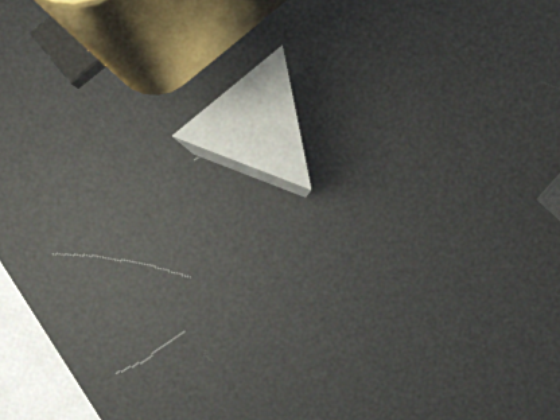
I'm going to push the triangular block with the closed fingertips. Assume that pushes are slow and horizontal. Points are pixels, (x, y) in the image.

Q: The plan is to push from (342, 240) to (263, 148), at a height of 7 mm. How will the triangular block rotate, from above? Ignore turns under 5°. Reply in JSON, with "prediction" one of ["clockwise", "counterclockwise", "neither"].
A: {"prediction": "neither"}
